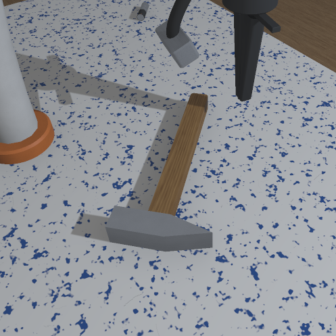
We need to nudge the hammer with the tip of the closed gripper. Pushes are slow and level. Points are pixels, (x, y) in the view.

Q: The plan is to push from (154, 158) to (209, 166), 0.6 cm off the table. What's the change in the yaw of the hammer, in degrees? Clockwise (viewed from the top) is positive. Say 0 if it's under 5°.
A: 30
